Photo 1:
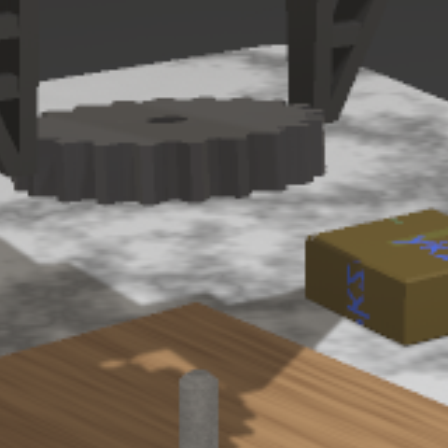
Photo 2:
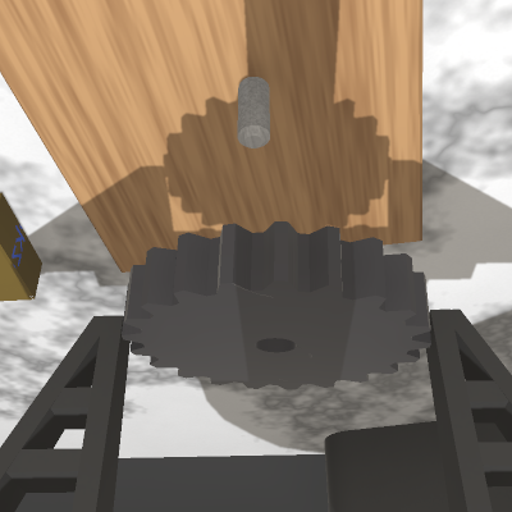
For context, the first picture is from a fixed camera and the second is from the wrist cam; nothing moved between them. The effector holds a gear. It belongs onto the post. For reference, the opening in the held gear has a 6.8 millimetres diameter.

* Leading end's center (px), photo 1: [169, 176]
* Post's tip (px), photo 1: [198, 373]
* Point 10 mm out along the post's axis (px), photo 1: [197, 316]
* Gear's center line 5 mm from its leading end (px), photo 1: [168, 146]
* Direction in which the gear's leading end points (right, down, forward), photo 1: [0.04, 0.99, 0.17]
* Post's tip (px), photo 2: [253, 142]
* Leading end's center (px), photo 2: [276, 294]
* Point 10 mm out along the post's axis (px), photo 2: [253, 180]
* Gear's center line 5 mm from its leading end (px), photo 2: [276, 321]
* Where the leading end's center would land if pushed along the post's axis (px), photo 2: [273, 149]
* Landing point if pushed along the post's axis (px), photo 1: [171, 373]
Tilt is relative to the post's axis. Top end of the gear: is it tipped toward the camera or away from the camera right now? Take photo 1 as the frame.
away
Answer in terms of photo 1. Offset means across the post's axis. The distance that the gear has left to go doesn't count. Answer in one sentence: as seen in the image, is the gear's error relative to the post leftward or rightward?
Its error is leftward.
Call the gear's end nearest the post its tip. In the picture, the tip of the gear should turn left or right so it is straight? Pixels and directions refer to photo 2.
left
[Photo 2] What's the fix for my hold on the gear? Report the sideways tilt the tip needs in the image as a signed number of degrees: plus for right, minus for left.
-1.8°
